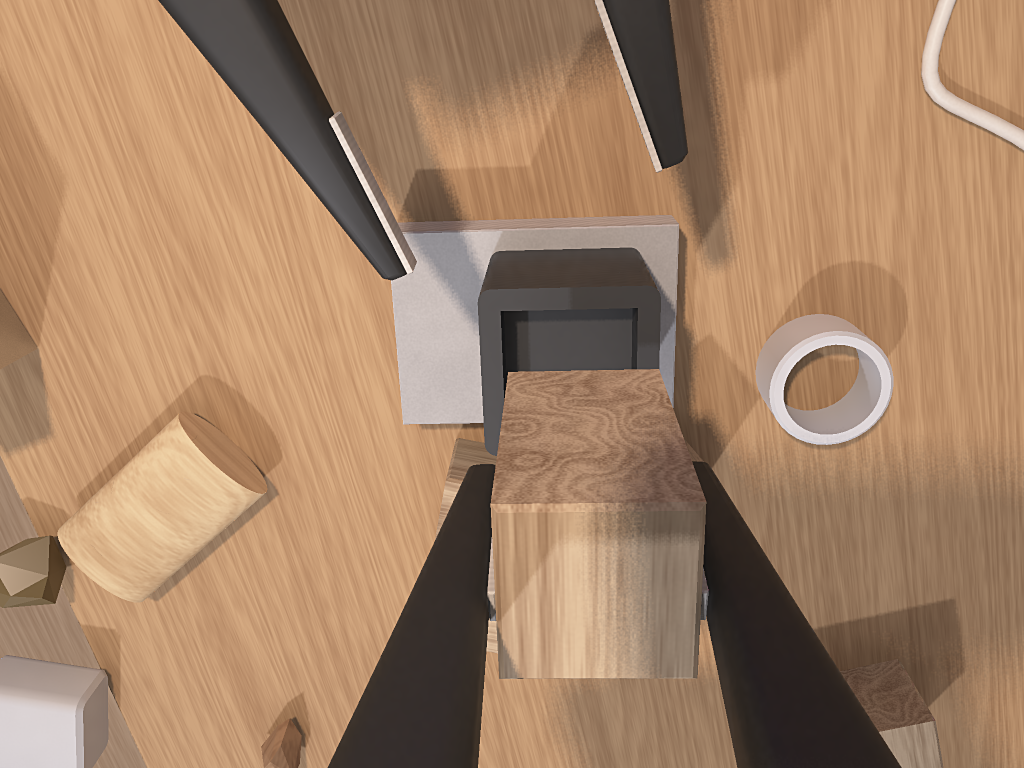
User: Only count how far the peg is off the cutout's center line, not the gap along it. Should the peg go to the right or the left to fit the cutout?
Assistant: It should go to the left.

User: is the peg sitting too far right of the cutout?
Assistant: yes

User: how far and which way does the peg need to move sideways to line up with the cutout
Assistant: 1.9 mm left

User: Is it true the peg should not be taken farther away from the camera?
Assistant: Yes

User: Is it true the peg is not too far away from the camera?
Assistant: No
